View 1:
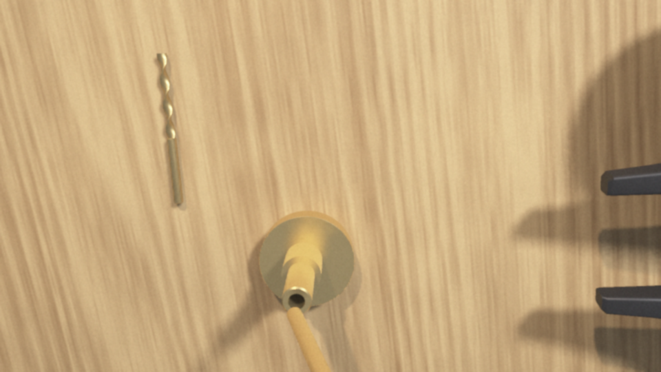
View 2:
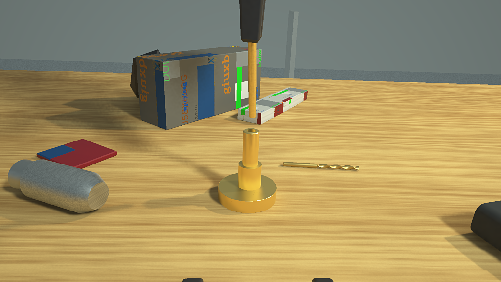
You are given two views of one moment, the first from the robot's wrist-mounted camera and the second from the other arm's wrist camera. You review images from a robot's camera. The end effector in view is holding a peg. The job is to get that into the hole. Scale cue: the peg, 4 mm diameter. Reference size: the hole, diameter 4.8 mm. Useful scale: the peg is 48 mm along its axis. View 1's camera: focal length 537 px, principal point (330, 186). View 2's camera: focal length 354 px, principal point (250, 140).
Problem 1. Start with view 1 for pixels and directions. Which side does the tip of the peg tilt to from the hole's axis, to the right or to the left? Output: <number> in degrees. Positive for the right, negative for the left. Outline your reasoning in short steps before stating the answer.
Tip at (294, 314)
20 mm back along its center line: (312, 353)
If it were straight, that would be at (287, 354)
The difference has a component of 25.0 px to the right
At about 4.38 px/mm, that's 25.0 / 4.38 = 5.7 mm
Its tail end leans asin(5.7 / 20) = 17° that way, so its tip points to the left
Answer: -17
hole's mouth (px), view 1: (296, 301)
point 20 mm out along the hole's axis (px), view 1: (290, 337)
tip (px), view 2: (252, 115)
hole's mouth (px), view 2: (251, 130)
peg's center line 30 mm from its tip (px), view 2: (252, 61)
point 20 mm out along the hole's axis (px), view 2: (252, 92)
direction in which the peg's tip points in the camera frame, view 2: [0.01, 0.78, 0.62]
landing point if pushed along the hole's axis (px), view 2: (251, 130)
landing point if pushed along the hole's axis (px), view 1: (296, 300)
